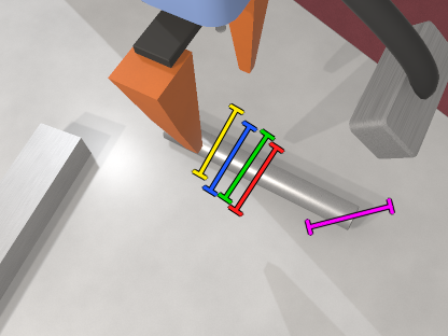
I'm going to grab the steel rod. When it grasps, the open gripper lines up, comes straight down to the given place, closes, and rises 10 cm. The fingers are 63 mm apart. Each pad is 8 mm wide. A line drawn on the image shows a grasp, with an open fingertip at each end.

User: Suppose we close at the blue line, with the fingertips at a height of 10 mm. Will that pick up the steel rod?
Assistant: Yes.
